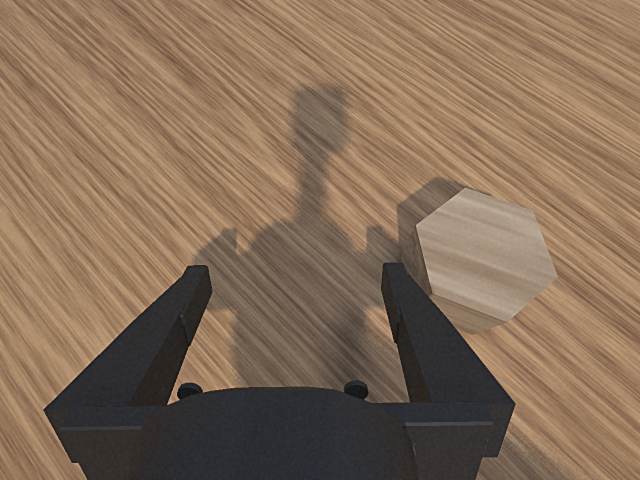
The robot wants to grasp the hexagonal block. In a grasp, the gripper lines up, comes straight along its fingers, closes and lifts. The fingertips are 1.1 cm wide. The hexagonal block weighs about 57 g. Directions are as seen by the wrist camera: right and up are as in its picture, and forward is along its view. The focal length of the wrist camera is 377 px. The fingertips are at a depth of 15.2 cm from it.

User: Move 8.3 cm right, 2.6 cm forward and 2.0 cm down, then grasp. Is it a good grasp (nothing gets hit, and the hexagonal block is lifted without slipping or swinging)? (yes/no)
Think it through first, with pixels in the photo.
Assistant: Open fingertips: (402, 315) and (547, 313)
Their height above the table: 1.1 cm
Way in: clear.
The fingers overlap it by 1.5 cm from their tips.
They meet a corner or a slope.
That's too steep for friction to hold.
Answer: no
